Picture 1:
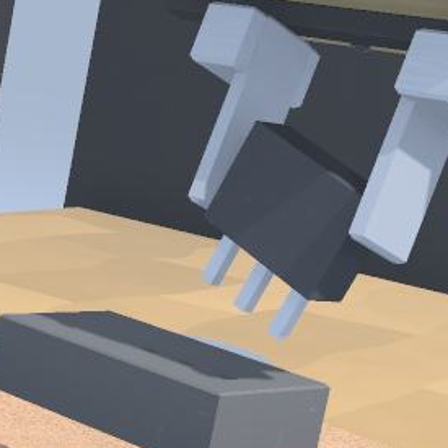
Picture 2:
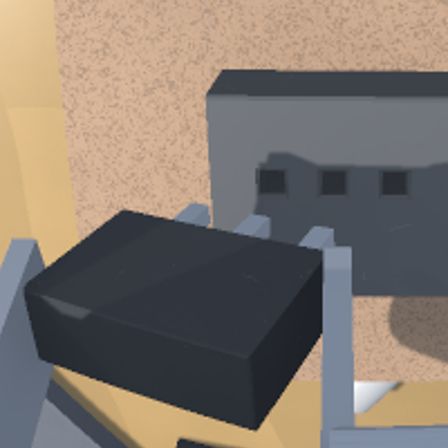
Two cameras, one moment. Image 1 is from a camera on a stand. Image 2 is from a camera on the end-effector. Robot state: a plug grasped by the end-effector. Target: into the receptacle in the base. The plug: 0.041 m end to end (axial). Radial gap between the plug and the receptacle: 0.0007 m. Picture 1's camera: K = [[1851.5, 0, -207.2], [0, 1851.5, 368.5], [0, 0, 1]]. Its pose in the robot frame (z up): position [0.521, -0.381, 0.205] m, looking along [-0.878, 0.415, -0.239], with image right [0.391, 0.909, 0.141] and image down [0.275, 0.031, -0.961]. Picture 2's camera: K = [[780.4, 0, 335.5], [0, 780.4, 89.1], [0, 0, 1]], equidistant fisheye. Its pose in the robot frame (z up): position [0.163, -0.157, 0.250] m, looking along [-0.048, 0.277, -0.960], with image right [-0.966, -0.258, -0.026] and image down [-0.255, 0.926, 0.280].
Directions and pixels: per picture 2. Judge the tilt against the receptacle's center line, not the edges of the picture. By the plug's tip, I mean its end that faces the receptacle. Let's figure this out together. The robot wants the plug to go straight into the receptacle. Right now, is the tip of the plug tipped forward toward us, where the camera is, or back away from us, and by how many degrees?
Forward toward us, 6 degrees.
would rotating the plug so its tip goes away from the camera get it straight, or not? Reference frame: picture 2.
yes
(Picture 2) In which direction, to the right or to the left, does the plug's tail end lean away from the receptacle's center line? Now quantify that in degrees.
left, 18°
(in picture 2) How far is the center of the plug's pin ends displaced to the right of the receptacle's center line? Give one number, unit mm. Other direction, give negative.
-12.0
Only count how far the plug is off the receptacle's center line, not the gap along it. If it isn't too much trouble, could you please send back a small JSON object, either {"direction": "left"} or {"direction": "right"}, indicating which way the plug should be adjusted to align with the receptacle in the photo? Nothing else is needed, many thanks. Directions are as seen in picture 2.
{"direction": "right"}
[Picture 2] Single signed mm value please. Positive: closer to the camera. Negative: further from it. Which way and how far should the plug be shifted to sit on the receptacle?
2.5
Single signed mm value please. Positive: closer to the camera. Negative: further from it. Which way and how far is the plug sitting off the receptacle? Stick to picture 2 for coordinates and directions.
-2.5
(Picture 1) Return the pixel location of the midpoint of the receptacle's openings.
[188, 362]
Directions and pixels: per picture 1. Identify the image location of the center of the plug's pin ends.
[242, 308]
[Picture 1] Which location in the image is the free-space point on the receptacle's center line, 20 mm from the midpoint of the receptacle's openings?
[204, 285]
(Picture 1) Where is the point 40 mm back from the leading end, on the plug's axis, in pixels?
[324, 166]
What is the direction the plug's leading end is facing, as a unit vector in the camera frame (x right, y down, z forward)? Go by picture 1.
[-0.37, 0.82, 0.44]
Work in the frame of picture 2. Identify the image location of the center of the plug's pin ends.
[260, 224]
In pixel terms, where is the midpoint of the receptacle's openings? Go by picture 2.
[333, 184]
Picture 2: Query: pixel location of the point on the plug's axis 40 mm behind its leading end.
[135, 354]
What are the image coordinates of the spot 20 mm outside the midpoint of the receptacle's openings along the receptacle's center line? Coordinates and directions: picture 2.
[330, 230]
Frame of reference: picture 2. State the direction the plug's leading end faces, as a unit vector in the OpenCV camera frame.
[0.35, -0.31, 0.88]
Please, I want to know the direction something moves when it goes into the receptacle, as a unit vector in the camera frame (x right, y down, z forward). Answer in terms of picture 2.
[0.03, -0.28, 0.96]
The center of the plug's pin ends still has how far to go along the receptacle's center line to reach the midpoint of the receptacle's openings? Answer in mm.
17.2 mm
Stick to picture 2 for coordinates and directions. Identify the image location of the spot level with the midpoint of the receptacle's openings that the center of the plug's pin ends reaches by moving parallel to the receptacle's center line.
[270, 185]
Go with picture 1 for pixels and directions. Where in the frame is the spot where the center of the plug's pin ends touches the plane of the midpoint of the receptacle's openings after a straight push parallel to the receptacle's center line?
[228, 375]
